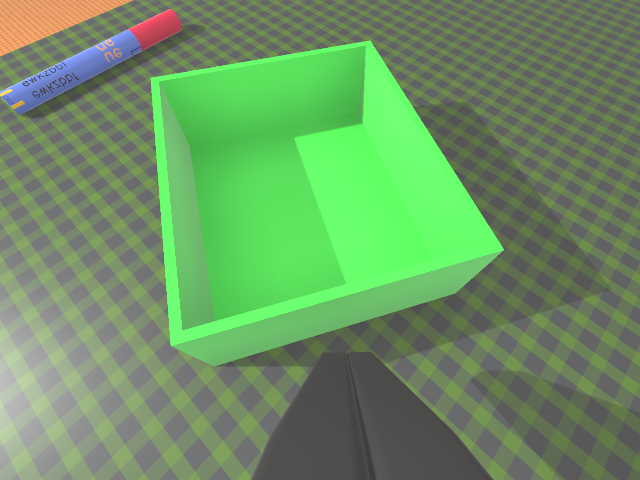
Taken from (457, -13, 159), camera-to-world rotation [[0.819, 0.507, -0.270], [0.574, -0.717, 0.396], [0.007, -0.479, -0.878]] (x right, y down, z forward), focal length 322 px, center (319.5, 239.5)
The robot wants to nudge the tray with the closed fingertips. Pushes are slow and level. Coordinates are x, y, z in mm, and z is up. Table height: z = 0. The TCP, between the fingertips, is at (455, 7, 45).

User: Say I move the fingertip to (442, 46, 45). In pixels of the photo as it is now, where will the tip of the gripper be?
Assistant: (372, 251)

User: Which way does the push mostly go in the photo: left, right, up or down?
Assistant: up

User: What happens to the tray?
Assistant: It slides, and turns counterclockwise by about 5° (seen from above).

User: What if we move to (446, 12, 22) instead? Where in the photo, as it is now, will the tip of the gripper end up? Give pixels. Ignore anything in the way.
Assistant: (331, 342)

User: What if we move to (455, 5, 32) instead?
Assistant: (340, 368)
